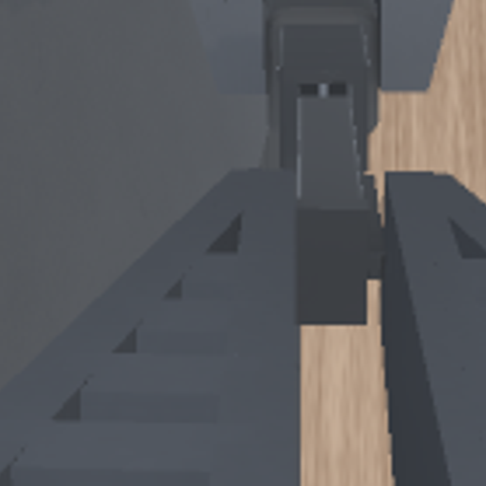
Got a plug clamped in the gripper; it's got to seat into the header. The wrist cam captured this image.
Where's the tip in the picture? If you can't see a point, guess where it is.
(324, 133)
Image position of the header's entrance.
(324, 121)
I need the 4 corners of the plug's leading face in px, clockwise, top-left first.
(299, 94), (351, 95), (349, 171), (297, 170)
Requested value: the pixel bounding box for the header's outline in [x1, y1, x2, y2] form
[297, 82, 351, 159]
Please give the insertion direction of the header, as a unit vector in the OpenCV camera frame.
[0.02, -0.28, 0.96]
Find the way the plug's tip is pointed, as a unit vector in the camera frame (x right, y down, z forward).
[0.01, -0.23, 0.97]
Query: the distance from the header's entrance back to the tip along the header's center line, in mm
3.0
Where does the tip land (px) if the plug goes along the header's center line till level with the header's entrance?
(323, 120)
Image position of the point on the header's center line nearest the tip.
(325, 134)
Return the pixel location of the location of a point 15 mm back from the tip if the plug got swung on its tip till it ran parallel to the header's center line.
(327, 205)
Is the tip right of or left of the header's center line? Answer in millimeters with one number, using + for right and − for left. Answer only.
-0.1
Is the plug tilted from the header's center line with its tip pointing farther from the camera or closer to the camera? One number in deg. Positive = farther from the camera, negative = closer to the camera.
2.9
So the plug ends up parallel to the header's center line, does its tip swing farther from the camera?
no
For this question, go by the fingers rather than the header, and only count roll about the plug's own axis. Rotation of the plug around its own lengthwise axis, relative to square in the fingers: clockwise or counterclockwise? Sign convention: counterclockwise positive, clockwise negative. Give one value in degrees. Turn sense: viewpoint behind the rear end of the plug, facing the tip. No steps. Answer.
0.0
